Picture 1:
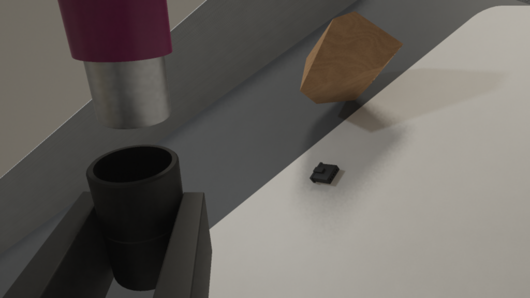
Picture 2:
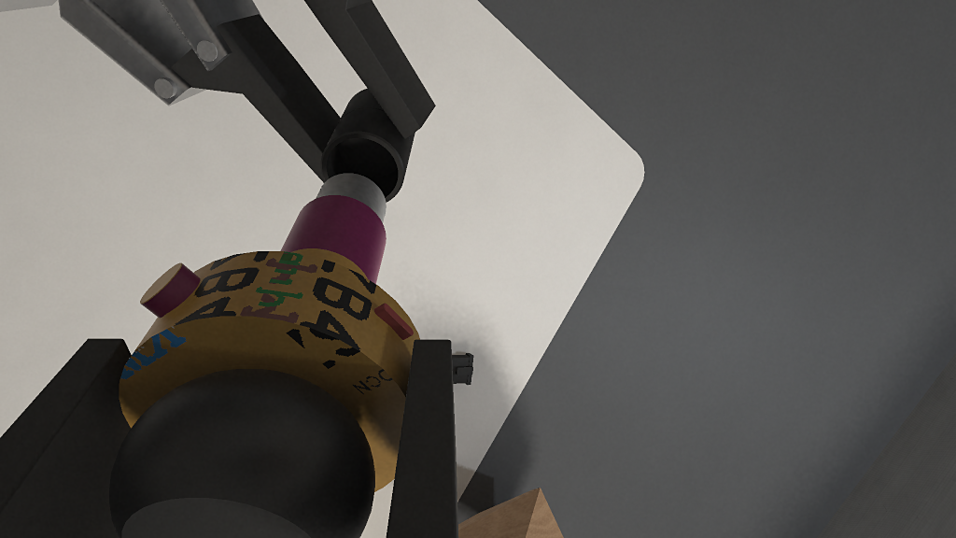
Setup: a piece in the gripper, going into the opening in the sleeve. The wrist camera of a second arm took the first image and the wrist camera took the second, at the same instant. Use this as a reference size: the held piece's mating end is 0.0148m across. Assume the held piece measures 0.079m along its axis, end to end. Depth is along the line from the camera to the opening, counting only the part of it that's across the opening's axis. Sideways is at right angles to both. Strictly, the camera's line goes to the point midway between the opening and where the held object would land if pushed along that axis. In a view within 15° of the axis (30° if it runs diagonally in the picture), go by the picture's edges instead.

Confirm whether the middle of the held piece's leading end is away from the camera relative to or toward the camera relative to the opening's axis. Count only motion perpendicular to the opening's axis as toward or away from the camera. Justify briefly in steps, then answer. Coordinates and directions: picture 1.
Picture 1: leading end at [135, 116], opening at [133, 162]
Picture 2: leading end at [353, 202], opening at [362, 171]
Let g be the gap along the axis, d the offset away from picture 1's camera, and s the offset to the right in picture 1
s ≈ 2.1 mm
In picture 1 it looks 9.6 mm out along the axis: 0.89 g + 0.45 d - 0.01 s = 9.6
In picture 2 it looks 0.4 mm across the axis (right is positive): 0.99 d - 0.13 s = 0.4
Solving: g = 10.5 mm, d = 0.7 mm
Answer: Away
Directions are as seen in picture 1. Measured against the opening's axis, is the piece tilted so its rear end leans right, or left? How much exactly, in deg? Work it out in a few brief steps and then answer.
Leading end at [135, 116]
10 mm back along its center line: [127, 69]
If it were straight, that would be at [127, 69]
The difference has a component of 0.0 px left
At about 5.4 px/mm, that's 0.0 / 5.4 = 0.0 mm
Its rear end leans asin(0.0 / 10) = 0° that way
Answer: 0°
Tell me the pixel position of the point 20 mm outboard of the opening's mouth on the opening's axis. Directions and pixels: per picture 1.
[116, 72]
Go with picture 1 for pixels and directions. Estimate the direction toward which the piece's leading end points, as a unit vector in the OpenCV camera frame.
[-0.01, 0.89, 0.45]
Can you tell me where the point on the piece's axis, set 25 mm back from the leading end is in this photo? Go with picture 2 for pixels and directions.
[328, 269]
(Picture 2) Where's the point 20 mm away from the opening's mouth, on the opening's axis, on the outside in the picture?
[345, 216]
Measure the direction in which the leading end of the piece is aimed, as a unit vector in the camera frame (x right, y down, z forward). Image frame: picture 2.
[0.01, -0.59, 0.81]
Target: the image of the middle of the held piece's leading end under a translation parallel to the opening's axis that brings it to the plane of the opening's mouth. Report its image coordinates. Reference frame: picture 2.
[361, 179]
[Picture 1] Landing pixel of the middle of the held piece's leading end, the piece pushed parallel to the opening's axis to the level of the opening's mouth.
[143, 159]
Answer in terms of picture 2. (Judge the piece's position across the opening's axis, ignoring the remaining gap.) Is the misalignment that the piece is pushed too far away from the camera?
Yes
